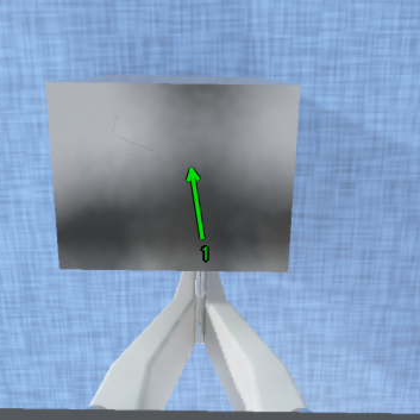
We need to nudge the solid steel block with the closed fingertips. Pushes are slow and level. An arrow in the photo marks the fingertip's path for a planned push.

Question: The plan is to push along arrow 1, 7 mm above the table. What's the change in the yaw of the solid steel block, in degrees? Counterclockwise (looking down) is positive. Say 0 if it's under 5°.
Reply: 0
